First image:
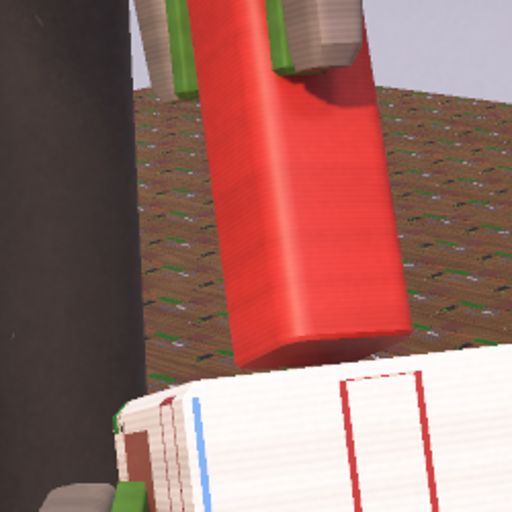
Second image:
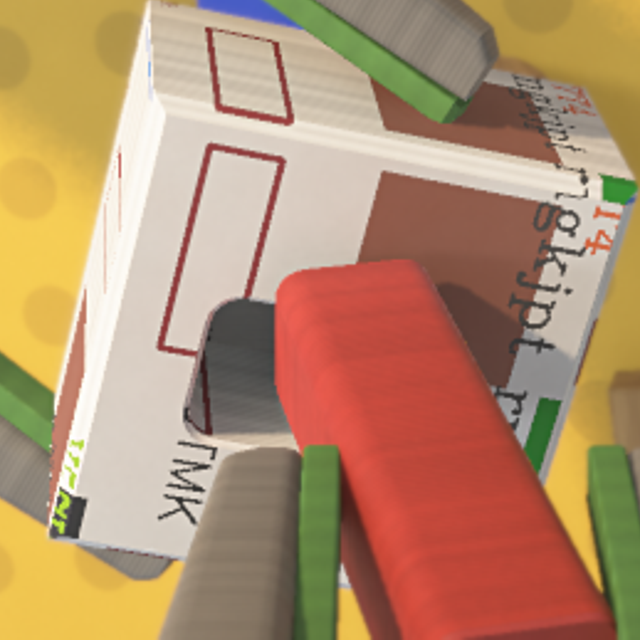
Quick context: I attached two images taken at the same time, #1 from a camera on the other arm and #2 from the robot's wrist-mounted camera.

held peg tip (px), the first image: (324, 352)
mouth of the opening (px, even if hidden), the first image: (412, 360)
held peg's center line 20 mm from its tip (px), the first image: (285, 88)
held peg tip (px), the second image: (352, 331)
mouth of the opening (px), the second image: (277, 380)
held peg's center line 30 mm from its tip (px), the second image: (470, 592)
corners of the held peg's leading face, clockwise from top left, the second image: (273, 270), (429, 254), (427, 391), (275, 408)
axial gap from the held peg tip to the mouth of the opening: 1.4 mm
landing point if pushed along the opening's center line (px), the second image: (349, 322)
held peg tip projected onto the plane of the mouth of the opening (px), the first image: (326, 372)

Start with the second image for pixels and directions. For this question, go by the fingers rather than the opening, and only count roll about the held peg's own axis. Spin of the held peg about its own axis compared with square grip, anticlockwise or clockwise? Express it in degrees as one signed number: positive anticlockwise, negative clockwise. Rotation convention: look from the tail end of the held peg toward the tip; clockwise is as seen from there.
-0.5

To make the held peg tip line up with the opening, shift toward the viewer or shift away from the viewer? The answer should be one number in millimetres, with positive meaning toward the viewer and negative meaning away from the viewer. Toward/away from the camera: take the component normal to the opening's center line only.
-3.4

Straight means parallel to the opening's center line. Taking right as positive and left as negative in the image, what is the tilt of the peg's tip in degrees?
-6.5°

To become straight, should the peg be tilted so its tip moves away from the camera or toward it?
It should be tilted so its tip moves away from the camera.

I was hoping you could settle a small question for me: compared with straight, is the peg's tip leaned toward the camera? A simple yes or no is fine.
Yes

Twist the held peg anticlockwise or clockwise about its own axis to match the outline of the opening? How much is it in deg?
clockwise, 14.6 deg

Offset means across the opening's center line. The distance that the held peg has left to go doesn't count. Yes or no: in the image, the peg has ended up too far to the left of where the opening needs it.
No

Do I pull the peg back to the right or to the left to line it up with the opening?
left

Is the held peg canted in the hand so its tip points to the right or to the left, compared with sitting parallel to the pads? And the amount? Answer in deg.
left, 13.2 deg

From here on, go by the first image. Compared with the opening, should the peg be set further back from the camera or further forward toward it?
Further forward

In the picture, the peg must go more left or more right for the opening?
More right
